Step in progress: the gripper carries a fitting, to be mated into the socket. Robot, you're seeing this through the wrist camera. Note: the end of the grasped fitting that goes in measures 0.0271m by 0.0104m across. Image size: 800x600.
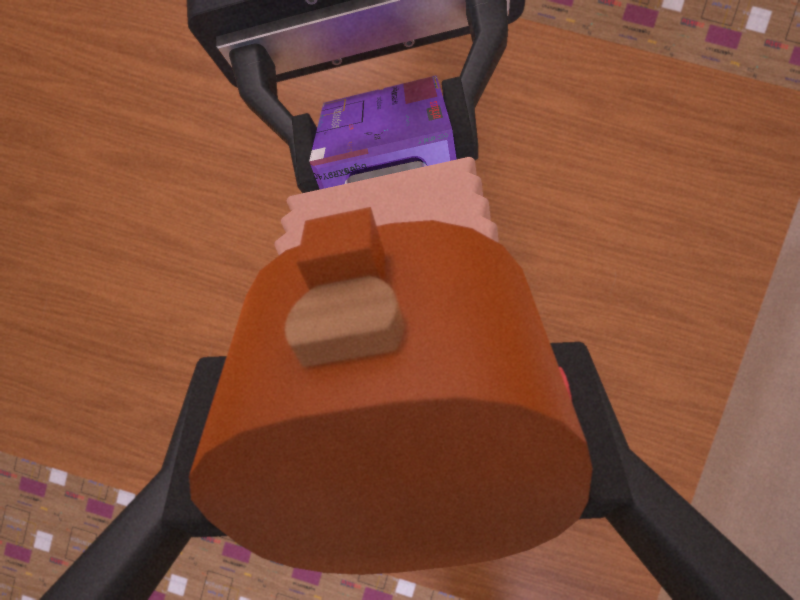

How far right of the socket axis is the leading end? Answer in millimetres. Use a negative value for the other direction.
0.0

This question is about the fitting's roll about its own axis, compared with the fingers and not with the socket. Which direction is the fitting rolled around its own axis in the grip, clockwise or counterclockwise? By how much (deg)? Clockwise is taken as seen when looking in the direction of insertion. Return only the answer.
11.5° counterclockwise

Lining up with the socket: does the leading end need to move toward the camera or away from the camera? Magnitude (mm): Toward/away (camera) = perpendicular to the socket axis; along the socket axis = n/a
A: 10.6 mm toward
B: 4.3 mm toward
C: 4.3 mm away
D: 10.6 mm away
D

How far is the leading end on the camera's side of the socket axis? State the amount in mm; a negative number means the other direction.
10.6

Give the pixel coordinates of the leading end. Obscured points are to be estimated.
(387, 182)

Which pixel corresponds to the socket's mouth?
(387, 179)

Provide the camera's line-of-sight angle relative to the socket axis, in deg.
28.0

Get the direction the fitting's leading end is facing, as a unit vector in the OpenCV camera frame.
[-0.04, -0.68, 0.74]

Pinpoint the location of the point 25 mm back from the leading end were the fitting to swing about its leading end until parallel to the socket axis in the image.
(389, 225)

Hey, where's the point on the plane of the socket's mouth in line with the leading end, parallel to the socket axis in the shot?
(386, 152)
